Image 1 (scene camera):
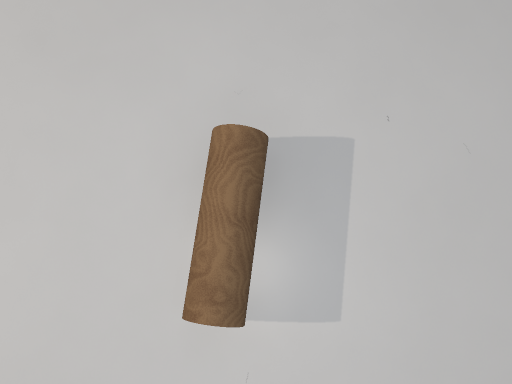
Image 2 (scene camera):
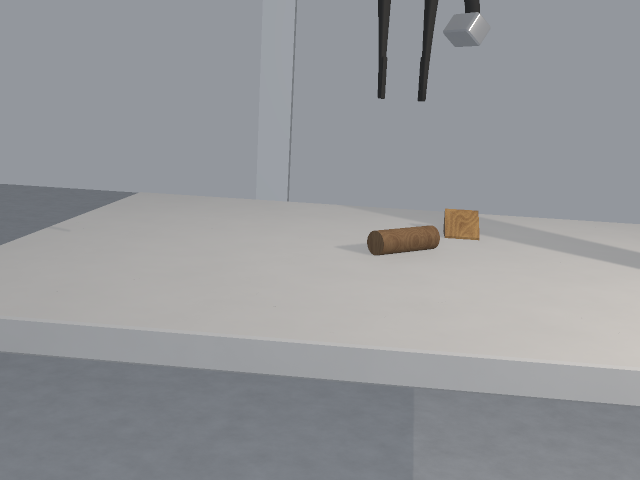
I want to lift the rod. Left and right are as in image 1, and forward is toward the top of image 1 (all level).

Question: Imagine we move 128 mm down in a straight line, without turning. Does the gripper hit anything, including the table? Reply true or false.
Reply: false
